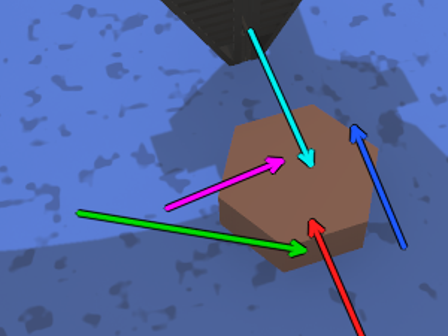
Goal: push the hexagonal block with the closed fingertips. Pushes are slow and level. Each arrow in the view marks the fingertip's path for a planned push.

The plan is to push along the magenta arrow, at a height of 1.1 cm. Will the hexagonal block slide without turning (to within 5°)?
No
